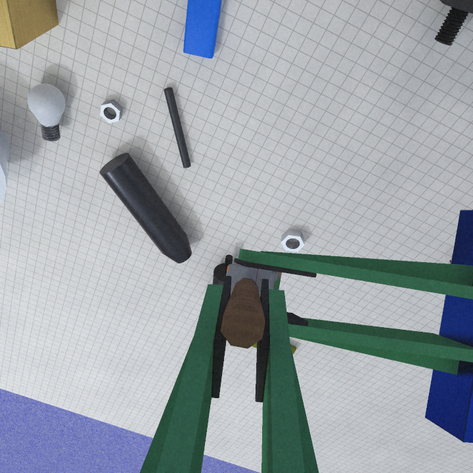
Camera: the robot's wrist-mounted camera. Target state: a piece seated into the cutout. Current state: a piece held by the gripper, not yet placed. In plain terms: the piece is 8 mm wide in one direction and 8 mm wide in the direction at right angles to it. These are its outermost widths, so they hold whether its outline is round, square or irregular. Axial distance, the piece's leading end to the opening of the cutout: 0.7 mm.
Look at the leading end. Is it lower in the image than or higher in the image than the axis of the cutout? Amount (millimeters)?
higher, 0.1 mm
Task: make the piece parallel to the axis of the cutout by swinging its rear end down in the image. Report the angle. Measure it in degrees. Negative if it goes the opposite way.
-1
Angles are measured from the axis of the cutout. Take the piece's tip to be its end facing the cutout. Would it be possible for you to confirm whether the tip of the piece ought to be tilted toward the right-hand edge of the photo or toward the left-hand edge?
It ought to be tilted toward the right-hand edge.
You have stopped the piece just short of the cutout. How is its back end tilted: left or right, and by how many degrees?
Right, 9°
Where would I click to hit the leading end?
(245, 290)
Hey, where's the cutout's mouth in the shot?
(246, 290)
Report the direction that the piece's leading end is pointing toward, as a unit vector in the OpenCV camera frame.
[0.04, 0.03, 1.00]
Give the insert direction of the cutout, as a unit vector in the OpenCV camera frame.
[0.20, 0.04, 0.98]
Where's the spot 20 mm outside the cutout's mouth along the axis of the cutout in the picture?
(235, 295)
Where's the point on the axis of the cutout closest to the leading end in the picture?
(245, 290)
